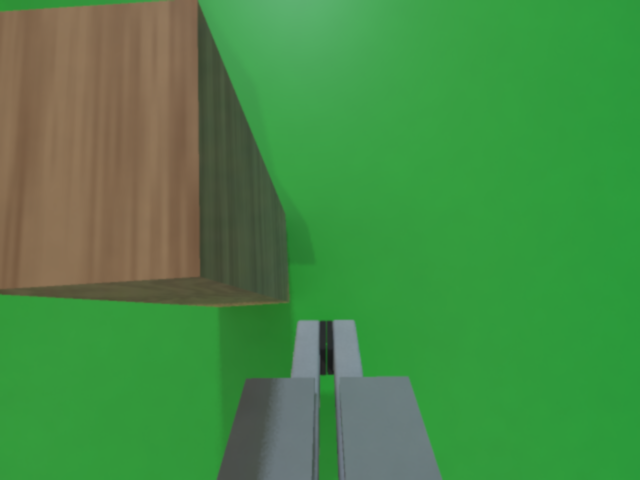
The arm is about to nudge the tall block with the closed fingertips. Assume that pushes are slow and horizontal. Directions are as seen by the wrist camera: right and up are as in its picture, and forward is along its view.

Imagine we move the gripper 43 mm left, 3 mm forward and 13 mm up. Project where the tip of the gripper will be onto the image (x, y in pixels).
(213, 296)

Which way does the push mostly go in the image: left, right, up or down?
left

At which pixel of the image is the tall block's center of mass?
(213, 230)

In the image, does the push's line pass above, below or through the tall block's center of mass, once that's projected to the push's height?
Below it

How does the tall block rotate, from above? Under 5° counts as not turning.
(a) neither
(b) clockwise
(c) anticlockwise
b

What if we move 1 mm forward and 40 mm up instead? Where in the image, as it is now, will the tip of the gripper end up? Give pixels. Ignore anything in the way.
(326, 225)

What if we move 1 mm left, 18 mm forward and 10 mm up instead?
(323, 299)
